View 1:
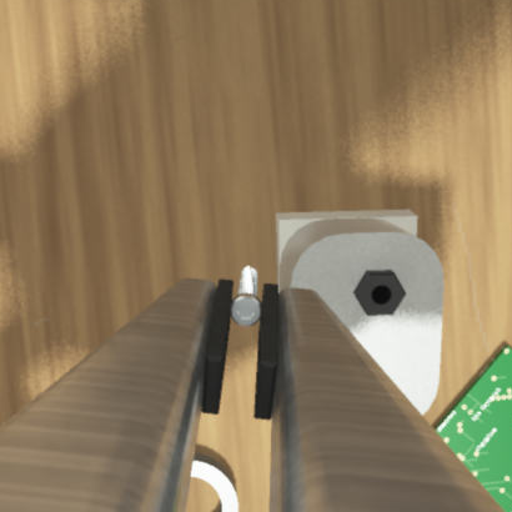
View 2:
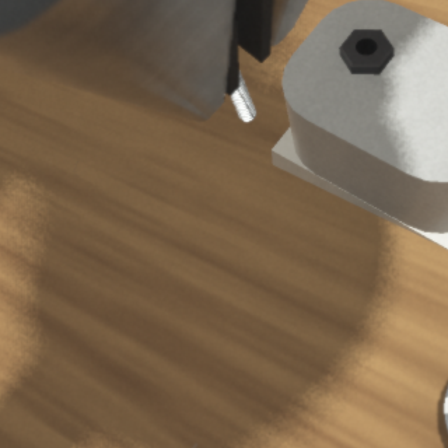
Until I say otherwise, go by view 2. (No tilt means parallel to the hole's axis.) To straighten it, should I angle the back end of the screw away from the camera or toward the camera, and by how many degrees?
Away from the camera, 3 degrees
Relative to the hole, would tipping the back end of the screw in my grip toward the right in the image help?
Yes
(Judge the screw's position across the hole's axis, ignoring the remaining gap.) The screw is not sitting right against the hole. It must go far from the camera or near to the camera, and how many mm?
Far from the camera, by 15.1 mm.
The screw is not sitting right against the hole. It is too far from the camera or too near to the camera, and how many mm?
Too near to the camera, by 15.1 mm.
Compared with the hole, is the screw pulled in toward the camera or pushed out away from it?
Pulled in
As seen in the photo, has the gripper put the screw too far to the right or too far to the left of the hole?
It has put it too far to the left.
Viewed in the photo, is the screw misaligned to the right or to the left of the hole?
Left
